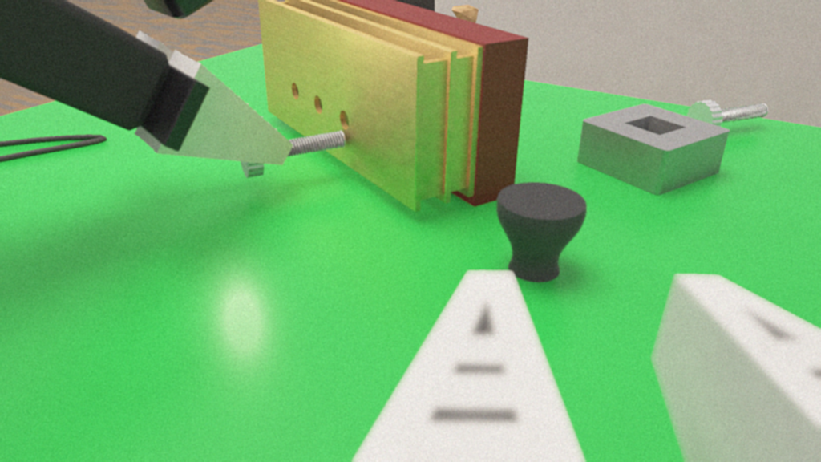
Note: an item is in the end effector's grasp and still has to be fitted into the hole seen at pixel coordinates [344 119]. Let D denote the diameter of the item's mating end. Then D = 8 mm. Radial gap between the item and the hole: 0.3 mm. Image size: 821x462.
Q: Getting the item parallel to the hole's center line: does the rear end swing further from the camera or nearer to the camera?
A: nearer
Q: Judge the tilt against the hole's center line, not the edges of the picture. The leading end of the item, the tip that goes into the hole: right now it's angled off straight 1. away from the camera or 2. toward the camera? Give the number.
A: 2
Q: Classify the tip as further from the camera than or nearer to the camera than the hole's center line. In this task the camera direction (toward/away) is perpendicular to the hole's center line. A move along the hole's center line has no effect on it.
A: further
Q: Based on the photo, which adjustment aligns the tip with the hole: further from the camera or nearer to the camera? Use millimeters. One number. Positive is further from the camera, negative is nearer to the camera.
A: -4
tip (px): (342, 138)
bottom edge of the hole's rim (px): (346, 129)
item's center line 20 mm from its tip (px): (300, 146)
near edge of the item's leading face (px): (345, 138)
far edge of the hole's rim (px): (340, 120)
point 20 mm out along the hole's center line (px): (303, 127)
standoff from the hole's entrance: 1 mm
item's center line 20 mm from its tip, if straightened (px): (303, 147)
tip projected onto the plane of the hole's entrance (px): (343, 138)
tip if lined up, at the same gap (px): (342, 119)
